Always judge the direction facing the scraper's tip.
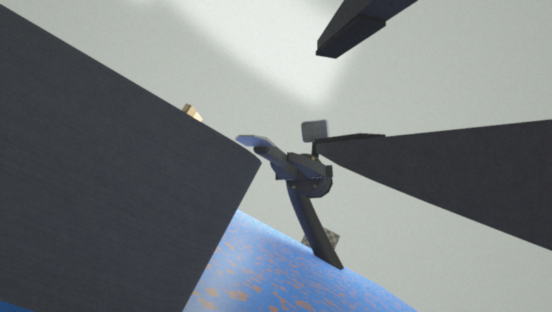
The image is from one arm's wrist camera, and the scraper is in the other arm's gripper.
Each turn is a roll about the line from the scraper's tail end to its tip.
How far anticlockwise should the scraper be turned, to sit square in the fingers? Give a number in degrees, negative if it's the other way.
6.8
